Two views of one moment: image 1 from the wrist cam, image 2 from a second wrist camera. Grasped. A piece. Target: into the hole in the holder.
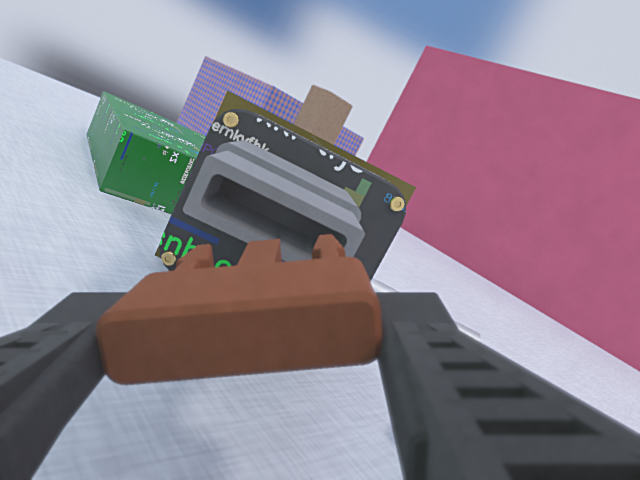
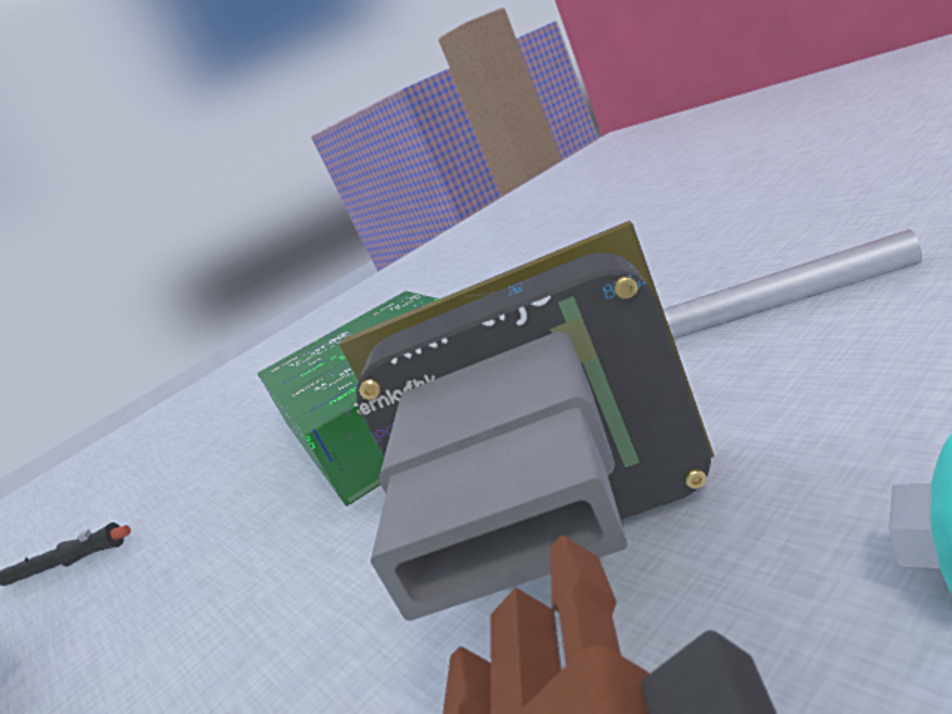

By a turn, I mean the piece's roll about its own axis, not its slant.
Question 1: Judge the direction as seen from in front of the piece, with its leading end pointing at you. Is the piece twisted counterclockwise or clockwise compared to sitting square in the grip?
Clockwise
